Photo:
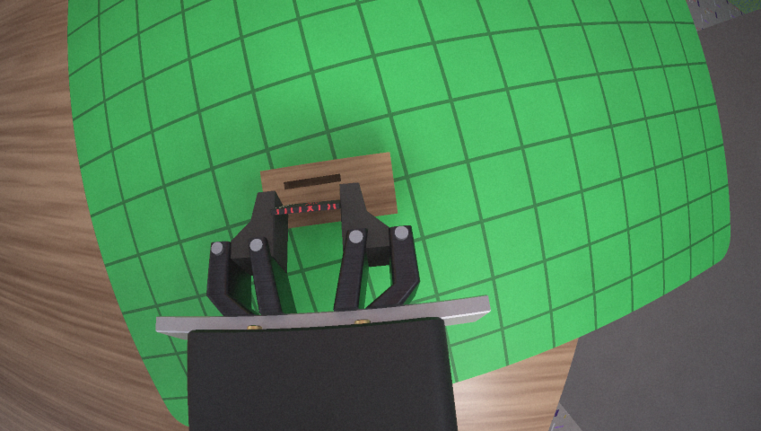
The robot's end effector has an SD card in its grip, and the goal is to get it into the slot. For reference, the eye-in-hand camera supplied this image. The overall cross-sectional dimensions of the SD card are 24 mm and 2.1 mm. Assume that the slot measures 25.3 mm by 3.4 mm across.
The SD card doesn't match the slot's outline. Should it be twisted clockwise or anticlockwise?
anticlockwise
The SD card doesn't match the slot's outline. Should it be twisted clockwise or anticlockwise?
anticlockwise
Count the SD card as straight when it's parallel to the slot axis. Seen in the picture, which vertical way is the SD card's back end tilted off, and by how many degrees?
Up, 2.1°
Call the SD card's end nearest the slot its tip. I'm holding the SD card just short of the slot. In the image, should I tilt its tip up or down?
Up
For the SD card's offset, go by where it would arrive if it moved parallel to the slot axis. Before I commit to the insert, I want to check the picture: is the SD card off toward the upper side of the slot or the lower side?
It's off toward the lower side in the picture.
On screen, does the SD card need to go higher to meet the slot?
Yes
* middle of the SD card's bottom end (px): [316, 204]
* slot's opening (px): [312, 181]
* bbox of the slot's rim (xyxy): [283, 173, 341, 189]
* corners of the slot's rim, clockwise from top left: [283, 182], [340, 173], [341, 181], [284, 189]
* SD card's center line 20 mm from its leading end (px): [309, 207]
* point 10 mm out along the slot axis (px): [308, 182]
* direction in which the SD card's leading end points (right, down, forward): [-0.05, -0.08, 1.00]
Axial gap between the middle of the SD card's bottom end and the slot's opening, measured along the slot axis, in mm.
Hard to tell from nearly end-on: probably 0 to 14 mm. A look from the side would help.
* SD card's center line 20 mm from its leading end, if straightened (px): [309, 209]
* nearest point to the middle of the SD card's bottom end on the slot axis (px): [311, 181]
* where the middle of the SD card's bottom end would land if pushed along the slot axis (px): [317, 203]
